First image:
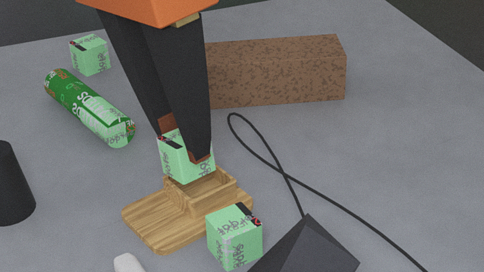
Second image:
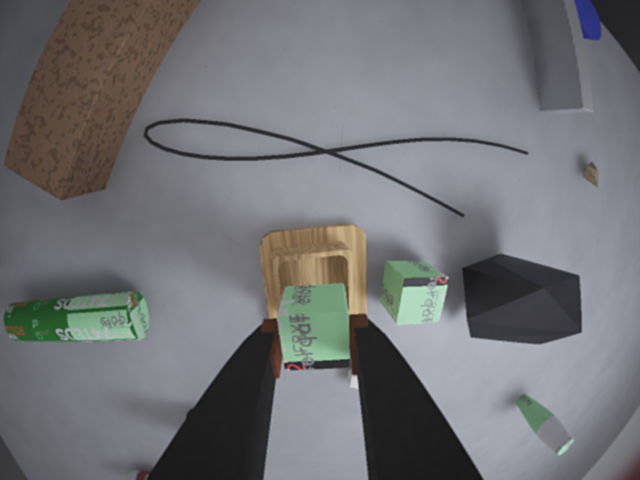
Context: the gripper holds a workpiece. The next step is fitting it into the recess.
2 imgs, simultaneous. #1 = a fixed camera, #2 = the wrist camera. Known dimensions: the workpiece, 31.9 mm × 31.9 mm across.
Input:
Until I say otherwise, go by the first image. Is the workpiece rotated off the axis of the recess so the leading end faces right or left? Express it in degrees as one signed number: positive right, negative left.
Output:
5
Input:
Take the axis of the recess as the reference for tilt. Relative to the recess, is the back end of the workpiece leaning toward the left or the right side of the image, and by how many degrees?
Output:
Toward the left side, 5 degrees
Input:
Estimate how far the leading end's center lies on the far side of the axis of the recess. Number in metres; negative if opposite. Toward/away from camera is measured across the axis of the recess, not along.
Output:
-0.003
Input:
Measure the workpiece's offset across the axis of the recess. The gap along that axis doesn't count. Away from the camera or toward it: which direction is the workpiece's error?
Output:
Toward the camera.
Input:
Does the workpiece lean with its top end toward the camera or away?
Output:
away
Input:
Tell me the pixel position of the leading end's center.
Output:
(189, 170)
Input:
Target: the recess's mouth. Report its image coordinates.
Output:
(199, 178)
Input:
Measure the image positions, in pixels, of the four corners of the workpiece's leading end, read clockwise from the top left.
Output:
(162, 172), (194, 157), (216, 169), (183, 185)
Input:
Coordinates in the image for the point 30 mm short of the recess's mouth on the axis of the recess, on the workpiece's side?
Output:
(196, 148)
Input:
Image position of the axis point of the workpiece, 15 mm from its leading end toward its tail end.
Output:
(186, 154)
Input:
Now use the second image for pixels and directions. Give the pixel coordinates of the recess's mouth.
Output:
(315, 290)
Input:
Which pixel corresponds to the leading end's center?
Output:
(316, 310)
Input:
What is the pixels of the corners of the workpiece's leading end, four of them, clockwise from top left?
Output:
(284, 286), (343, 282), (345, 333), (290, 336)
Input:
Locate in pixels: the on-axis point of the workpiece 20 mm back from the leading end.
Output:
(315, 330)
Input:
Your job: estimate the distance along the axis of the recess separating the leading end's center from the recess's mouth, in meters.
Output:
0.011
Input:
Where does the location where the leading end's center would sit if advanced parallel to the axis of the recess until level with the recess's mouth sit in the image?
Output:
(313, 302)
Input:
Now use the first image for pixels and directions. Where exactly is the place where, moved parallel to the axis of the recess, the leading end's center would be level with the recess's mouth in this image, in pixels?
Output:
(190, 181)
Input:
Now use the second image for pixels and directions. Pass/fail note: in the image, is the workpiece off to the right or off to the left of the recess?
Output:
Off to the left
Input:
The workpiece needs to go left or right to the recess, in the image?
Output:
Right
